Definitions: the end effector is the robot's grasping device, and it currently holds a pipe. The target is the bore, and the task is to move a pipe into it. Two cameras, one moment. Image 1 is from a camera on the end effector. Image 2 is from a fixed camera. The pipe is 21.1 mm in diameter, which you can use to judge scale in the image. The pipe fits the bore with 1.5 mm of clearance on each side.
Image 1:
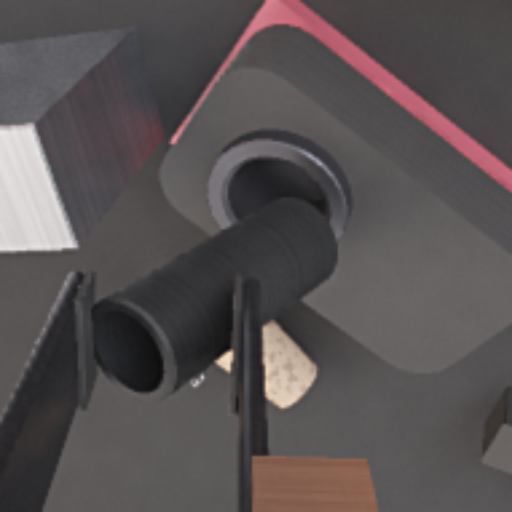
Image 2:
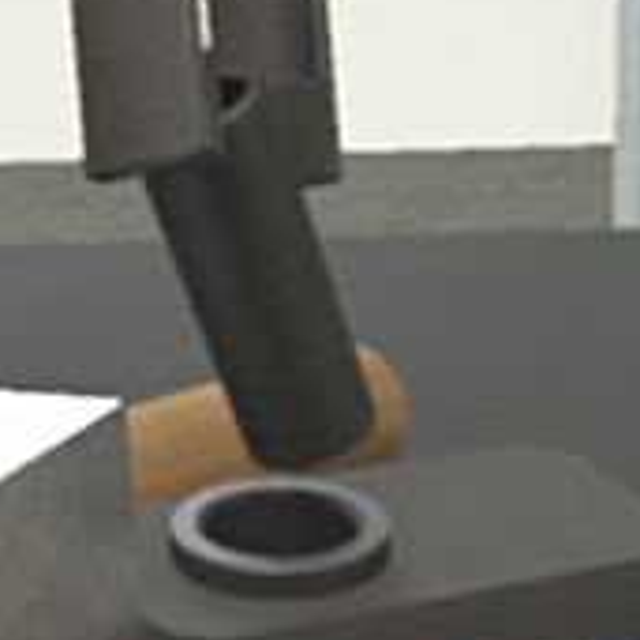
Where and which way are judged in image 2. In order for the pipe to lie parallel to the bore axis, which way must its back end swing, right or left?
Right
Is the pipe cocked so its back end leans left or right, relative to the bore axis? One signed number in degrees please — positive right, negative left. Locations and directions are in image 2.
-18
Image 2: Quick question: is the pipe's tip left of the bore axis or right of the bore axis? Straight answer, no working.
Right
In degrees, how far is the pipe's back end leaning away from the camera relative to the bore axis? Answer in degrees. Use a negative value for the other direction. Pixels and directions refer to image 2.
-9
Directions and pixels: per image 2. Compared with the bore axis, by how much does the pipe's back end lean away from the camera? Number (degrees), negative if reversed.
-9
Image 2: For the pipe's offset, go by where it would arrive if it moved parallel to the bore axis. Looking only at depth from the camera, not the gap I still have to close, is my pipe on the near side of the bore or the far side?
It's on the far side.
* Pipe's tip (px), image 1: [296, 243]
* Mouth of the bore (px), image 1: [275, 206]
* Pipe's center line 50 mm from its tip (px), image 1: [145, 341]
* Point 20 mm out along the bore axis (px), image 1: [247, 257]
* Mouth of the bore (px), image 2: [280, 521]
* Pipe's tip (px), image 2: [311, 430]
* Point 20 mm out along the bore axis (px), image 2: [280, 397]
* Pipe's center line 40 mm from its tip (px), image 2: [227, 198]
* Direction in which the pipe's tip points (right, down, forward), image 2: [0.30, 0.77, 0.57]
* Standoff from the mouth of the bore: 12 mm
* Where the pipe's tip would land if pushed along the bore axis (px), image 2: [311, 502]
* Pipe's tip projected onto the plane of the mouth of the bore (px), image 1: [311, 212]
